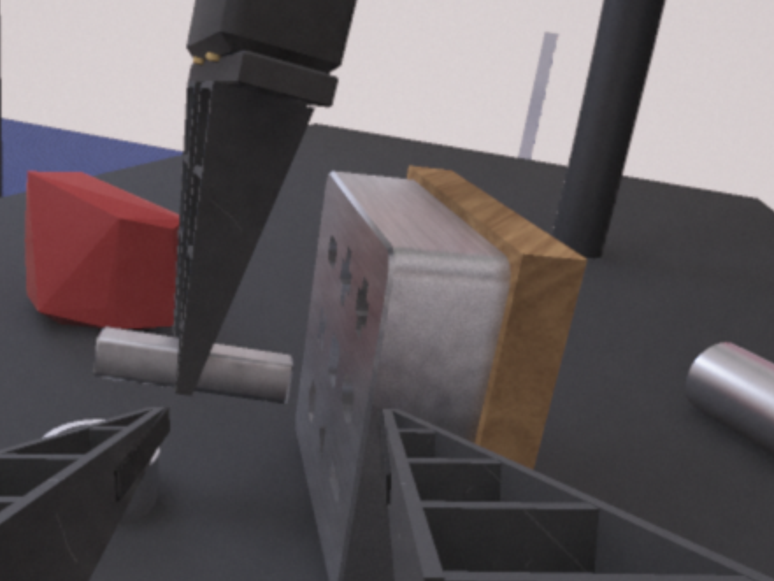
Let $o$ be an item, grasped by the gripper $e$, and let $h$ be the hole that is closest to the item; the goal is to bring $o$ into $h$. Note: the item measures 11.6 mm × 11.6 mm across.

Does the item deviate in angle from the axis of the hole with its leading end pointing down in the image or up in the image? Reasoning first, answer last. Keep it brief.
Leading end at [289, 379]
50 mm back along its center line: [105, 352]
If it were straight, that would be at [102, 368]
The difference has a component of 15.6 px up in the image
At about 3.76 px/mm, that's 15.6 / 3.76 = 4.1 mm
Its tail end leans asin(4.1 / 50) = 5° that way, so its leading end points down in the image
Final answer: Down
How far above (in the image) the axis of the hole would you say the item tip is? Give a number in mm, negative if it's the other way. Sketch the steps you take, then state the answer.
Leading end at [289, 379], hole at [333, 360]
Gap along the axis ≈ 12.0 mm
Pushed straight in, it lands at [332, 382]
Its miss has a component of 22.0 px down in the image
Scale that way ≈ 3.59 px/mm
Offset = 22.0 / 3.59 = 6.1 mm
Final answer: -6.1
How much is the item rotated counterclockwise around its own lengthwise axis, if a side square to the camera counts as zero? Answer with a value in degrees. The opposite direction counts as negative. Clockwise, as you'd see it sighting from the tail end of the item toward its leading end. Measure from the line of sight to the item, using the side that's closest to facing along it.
-18
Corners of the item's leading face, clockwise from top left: [291, 356], [293, 368], [287, 403], [285, 390]
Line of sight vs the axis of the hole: 79°
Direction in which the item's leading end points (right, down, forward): [0.98, 0.15, 0.13]
